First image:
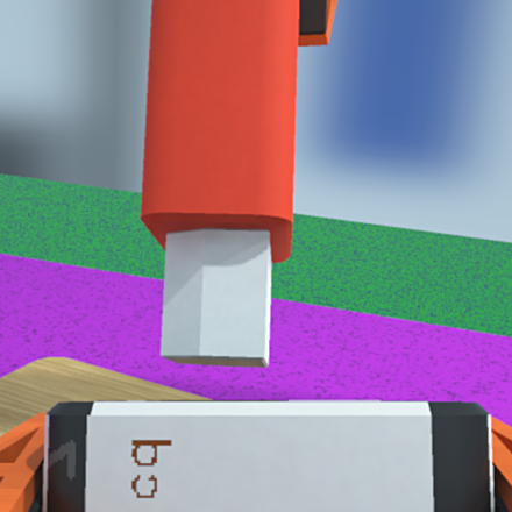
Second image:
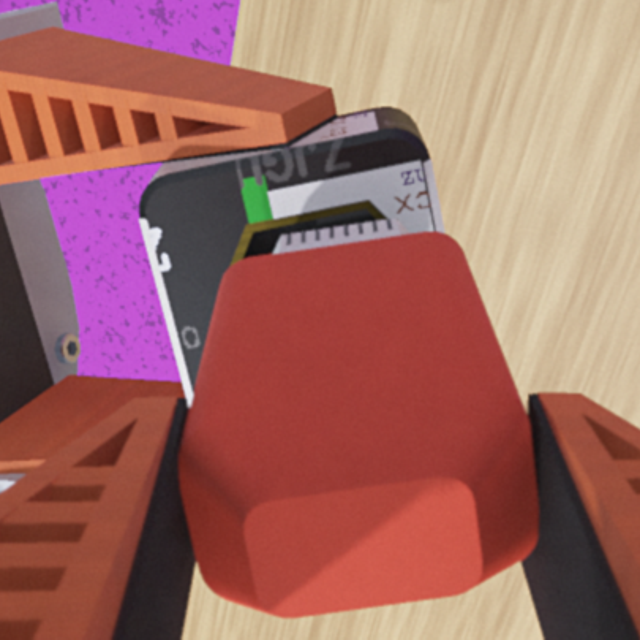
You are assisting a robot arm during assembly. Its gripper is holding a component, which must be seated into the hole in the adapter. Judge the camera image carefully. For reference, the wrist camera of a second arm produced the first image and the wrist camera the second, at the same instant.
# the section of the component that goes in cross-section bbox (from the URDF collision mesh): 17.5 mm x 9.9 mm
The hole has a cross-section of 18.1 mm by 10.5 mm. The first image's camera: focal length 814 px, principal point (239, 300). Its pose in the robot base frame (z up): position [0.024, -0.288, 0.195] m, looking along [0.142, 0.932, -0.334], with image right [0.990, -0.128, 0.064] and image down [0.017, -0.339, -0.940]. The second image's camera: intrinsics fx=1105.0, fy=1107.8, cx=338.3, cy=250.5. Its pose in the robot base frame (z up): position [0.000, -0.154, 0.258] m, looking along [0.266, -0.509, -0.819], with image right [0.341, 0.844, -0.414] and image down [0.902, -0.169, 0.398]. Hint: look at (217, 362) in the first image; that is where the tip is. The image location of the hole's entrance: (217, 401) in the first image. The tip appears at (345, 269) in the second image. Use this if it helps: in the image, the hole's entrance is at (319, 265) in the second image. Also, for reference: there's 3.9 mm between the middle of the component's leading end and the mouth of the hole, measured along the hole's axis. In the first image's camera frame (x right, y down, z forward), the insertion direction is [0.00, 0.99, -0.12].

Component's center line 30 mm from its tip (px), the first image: (229, 78)
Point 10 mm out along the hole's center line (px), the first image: (218, 299)
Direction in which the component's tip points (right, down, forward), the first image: [-0.04, 0.99, -0.12]
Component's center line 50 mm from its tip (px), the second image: (362, 529)
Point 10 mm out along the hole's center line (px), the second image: (318, 294)
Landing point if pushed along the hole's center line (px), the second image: (345, 259)
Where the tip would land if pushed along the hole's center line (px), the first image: (217, 401)
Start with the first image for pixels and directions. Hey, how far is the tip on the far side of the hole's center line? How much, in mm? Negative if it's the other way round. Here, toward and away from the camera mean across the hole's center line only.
3.0
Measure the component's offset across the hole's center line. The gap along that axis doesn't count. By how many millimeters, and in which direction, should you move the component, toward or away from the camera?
3.0 mm toward the camera
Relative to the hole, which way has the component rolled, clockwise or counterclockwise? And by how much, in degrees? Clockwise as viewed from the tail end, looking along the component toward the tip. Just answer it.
Clockwise, 3°
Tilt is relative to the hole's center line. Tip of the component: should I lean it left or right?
Right.
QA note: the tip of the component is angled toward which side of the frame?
Left
